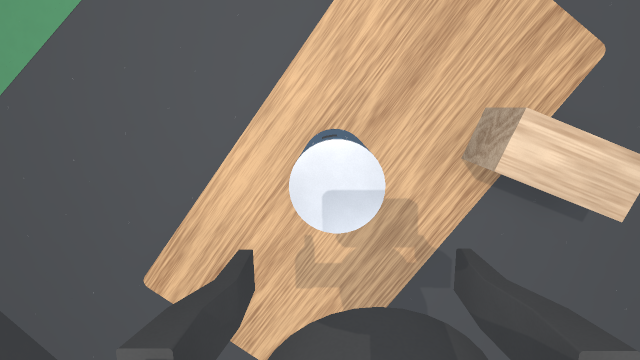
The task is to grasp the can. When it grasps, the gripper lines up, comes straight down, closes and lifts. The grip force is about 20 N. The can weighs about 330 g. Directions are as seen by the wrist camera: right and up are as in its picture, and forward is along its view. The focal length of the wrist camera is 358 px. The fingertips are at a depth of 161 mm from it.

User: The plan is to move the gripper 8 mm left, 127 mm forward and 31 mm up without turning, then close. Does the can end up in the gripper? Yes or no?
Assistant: Yes

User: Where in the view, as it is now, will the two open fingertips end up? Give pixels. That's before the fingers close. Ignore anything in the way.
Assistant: [272, 192] and [384, 191]

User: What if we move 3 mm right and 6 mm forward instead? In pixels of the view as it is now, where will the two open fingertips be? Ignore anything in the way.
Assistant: [263, 267] and [456, 266]

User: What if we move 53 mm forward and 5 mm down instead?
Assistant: [270, 256] and [421, 256]

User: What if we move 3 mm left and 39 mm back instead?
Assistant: [224, 299] and [490, 299]

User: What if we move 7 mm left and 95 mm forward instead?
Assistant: [268, 236] and [394, 236]

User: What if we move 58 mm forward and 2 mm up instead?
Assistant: [271, 243] and [418, 242]

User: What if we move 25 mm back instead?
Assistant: [241, 287] and [480, 287]

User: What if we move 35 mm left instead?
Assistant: [176, 270] and [375, 270]
